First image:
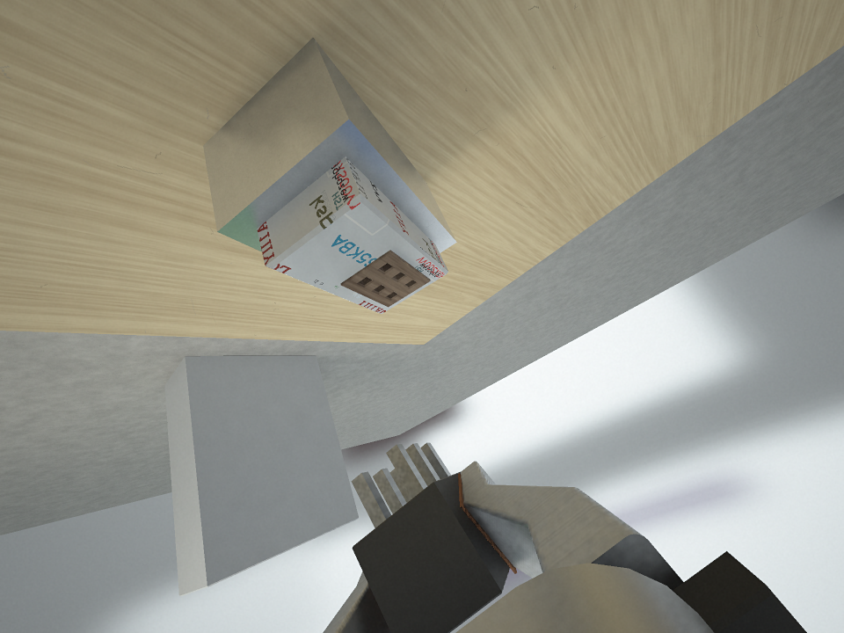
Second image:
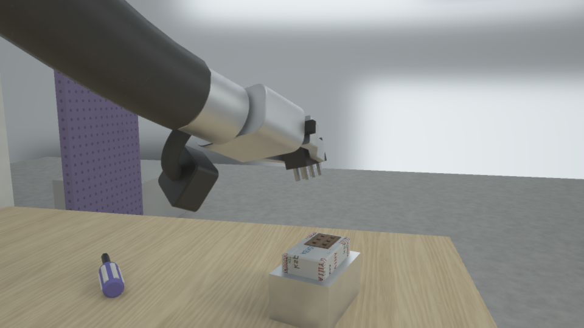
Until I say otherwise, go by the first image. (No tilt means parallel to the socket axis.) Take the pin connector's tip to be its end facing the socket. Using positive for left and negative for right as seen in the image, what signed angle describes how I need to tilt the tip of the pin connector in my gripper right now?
-13°
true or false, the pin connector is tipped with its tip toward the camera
false
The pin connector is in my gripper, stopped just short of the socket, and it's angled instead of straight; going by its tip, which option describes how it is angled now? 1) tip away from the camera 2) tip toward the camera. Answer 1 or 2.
1
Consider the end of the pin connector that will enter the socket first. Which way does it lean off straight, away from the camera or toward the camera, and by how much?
Away from the camera, 6°
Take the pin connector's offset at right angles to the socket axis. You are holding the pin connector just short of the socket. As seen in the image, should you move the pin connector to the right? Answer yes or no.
Yes
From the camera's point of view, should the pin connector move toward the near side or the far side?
Toward the far side.
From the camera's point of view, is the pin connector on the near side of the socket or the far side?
The near side.
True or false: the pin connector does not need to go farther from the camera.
False
